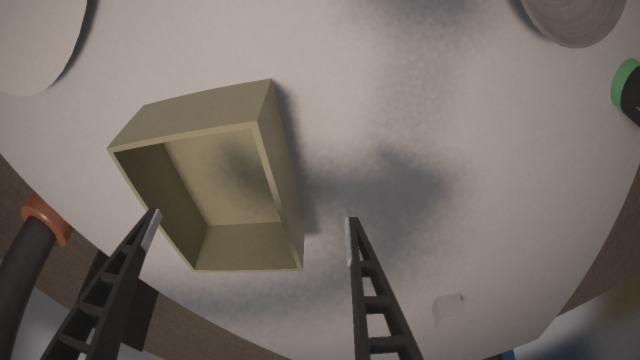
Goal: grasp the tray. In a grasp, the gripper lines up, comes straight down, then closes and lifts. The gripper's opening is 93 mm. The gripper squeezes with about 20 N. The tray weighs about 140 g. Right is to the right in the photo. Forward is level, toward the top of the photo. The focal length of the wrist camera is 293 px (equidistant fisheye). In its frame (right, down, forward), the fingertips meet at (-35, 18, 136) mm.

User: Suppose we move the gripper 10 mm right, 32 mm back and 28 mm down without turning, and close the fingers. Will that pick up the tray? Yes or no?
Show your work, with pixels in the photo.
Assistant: Open fingertips: (207, 214) and (354, 219)
Their height above the table: 67 mm
Way in: clear.
Between the pads: nothing. They close 11 mm short of it.
Answer: No
